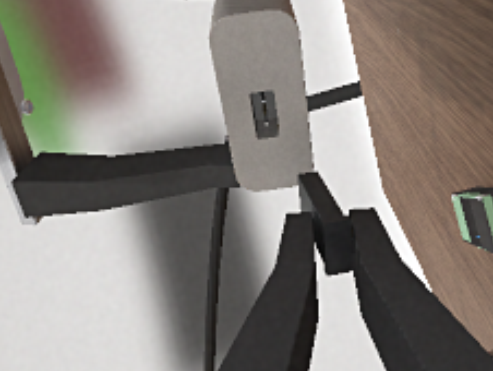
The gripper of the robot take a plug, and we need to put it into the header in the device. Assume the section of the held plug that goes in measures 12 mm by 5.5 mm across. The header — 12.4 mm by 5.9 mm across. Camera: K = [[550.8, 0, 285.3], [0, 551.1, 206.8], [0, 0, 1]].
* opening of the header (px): x=265, y=115
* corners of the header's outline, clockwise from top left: x=249, y=93, x=273, y=89, x=280, y=136, x=257, y=139
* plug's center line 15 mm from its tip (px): x=323, y=220
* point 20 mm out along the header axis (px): x=268, y=154
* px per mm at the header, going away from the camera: 3.8
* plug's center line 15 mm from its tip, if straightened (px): x=315, y=227
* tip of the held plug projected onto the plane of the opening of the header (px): x=307, y=185
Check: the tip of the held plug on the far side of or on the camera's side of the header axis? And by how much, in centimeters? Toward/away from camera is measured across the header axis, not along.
2.17 cm to the far side
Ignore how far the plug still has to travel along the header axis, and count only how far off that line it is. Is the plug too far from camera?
Yes
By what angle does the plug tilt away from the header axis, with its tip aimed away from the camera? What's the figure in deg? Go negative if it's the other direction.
+5
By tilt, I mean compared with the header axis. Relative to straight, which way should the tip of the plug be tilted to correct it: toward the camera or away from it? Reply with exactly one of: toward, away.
toward
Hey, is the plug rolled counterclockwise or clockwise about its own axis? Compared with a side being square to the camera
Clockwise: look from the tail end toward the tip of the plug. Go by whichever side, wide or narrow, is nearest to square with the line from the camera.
clockwise
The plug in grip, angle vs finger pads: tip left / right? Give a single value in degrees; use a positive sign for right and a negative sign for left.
-11
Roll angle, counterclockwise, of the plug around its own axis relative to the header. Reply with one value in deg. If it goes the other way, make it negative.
-2
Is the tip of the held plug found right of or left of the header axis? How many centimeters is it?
0.81 cm right
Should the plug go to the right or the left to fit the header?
It should go to the left.
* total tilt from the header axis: 9°
